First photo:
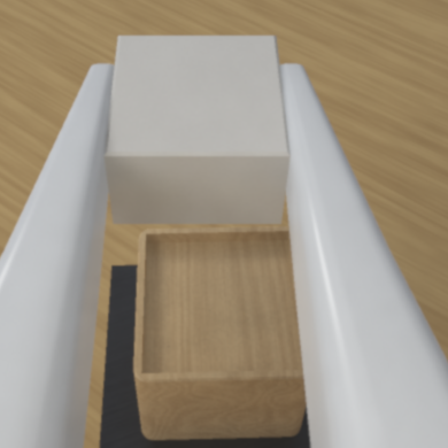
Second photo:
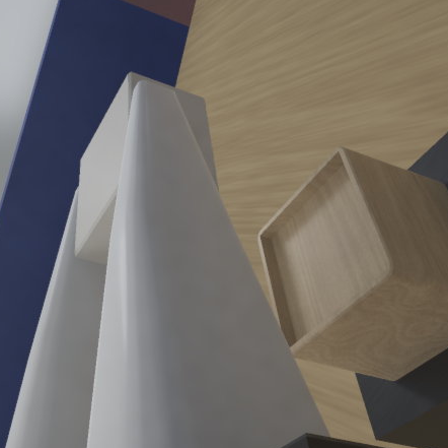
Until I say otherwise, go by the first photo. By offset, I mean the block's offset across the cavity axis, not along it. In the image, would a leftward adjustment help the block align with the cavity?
No

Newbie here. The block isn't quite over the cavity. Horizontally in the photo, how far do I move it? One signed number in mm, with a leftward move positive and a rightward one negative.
-5.8 mm

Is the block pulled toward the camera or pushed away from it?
pushed

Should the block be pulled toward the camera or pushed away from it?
pulled

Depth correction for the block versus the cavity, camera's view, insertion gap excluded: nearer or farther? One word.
nearer
